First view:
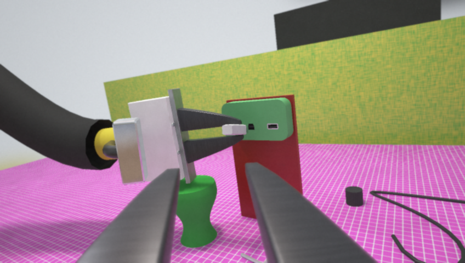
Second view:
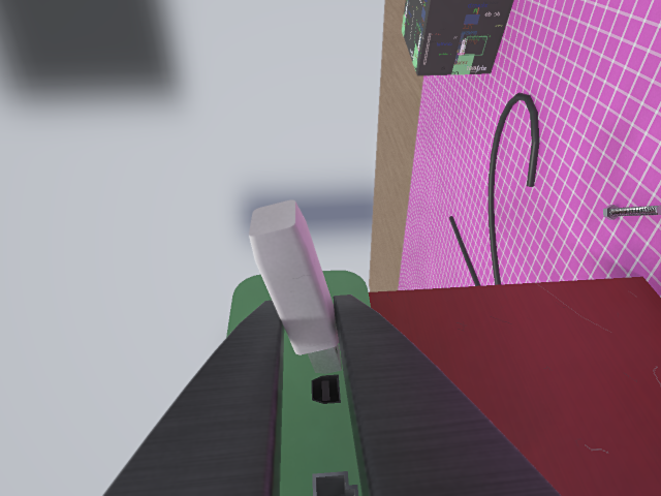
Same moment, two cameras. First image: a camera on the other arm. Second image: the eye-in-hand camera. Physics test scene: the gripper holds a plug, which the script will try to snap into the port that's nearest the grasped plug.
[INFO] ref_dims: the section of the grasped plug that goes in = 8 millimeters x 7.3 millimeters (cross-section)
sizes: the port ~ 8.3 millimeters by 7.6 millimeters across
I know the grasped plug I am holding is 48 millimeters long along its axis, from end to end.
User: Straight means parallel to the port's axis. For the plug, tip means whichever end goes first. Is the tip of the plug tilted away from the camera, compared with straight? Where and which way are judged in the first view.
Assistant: Yes
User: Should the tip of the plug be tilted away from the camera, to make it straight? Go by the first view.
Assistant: No
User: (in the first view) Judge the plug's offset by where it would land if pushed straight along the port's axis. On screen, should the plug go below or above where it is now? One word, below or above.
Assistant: above
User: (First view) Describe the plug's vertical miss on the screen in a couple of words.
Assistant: Too far down
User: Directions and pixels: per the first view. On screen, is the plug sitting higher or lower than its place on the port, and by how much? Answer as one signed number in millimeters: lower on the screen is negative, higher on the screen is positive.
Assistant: -0.9 mm
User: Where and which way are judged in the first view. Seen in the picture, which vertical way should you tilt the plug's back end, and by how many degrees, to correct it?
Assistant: Down, 9°
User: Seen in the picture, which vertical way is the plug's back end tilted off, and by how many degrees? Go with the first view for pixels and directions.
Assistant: Up, 9°
